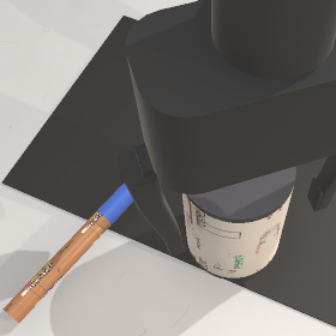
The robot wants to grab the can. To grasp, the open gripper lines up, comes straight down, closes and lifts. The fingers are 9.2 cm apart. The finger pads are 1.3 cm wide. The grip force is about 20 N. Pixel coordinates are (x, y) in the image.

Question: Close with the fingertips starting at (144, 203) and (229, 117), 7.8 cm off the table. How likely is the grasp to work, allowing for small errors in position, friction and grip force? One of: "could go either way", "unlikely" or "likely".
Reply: unlikely
